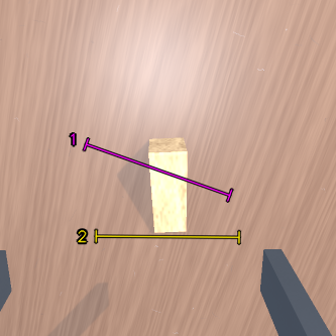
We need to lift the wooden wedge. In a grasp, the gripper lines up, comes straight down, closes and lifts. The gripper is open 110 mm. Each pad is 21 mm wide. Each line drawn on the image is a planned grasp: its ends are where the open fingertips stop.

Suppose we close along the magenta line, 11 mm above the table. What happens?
It's held firmly, and lifts cleanly.
